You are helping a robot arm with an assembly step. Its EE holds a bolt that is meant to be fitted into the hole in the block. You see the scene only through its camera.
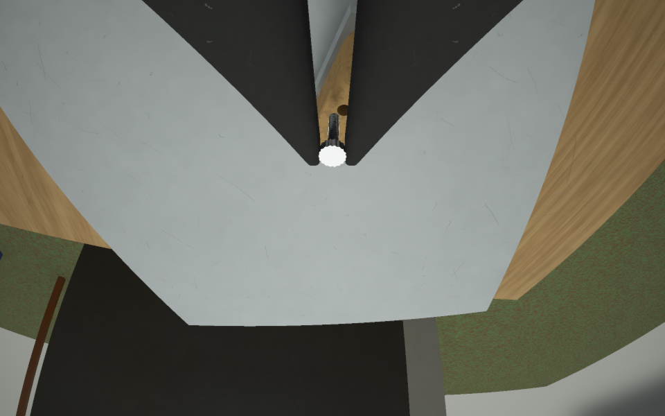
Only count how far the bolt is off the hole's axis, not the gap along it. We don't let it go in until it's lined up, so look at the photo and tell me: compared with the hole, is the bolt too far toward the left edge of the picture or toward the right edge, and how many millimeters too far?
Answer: Toward the left edge, 3.9 mm
